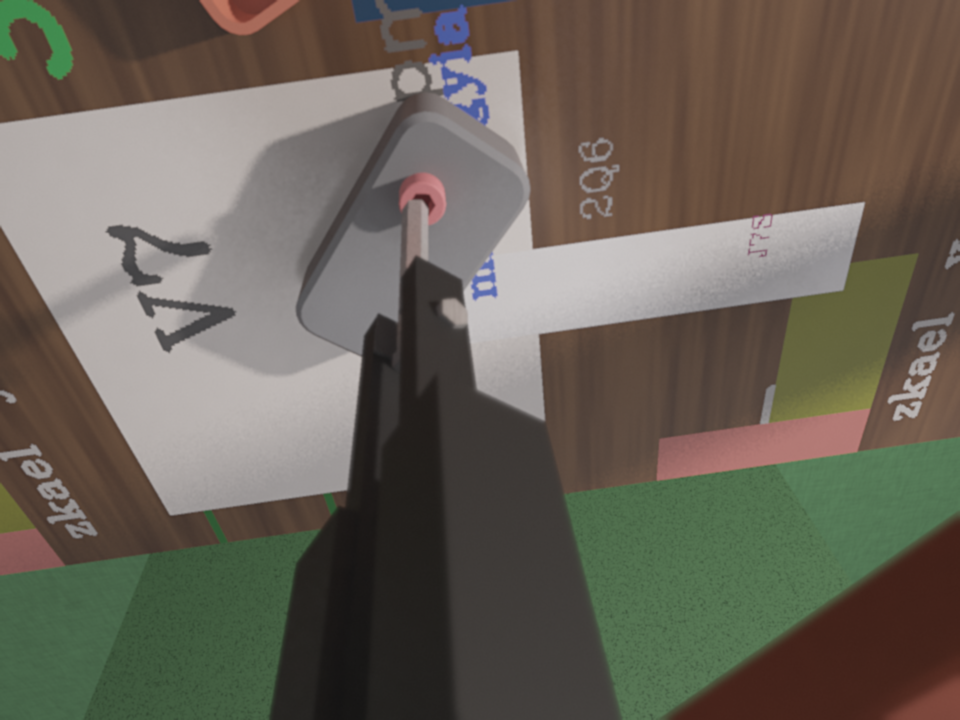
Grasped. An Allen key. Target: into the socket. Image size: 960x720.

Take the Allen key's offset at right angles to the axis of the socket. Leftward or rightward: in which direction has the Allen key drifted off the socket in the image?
Leftward

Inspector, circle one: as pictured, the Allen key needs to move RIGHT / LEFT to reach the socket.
Right

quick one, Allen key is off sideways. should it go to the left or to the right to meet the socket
to the right

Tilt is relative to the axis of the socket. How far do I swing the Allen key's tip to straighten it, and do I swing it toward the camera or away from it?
17°, away from the camera

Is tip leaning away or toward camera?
toward

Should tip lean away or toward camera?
away
